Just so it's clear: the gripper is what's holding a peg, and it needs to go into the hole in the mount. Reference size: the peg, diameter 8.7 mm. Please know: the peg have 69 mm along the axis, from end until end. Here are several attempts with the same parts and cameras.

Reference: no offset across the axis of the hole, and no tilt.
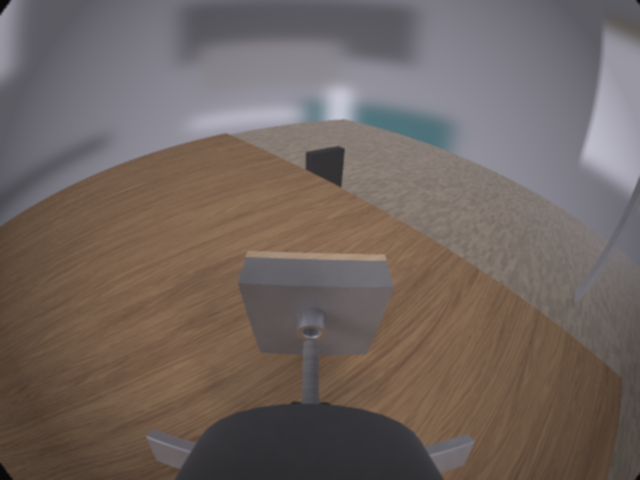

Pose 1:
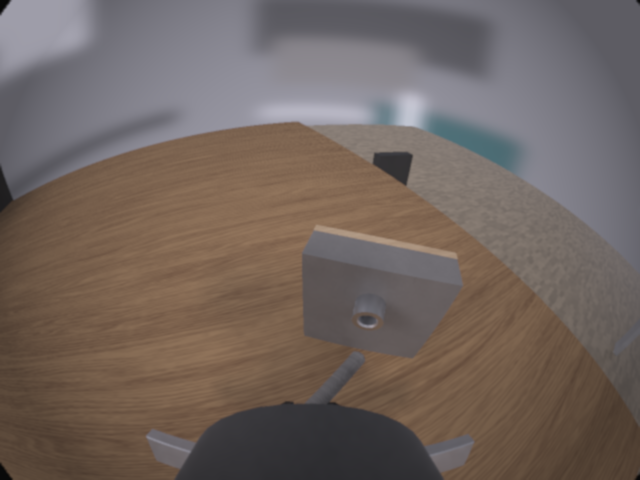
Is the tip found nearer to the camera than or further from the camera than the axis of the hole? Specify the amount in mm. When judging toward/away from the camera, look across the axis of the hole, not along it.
Further, 14.0 mm

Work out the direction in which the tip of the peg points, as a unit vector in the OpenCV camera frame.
[0.65, -0.46, 0.61]

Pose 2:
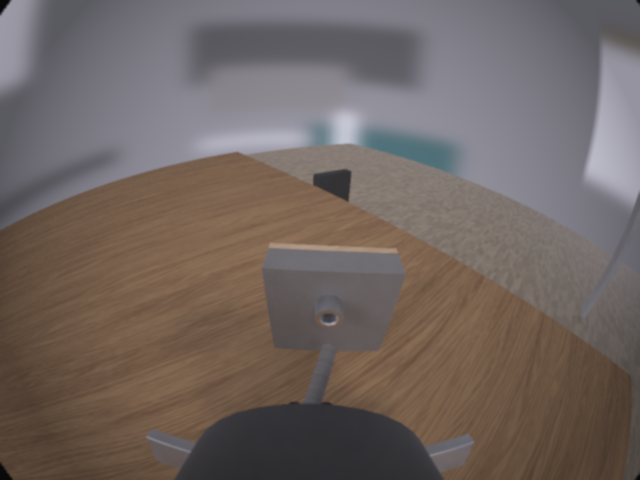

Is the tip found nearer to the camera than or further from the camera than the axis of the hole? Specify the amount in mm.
Further, 4.6 mm

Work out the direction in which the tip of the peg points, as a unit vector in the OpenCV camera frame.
[0.25, -0.51, 0.82]
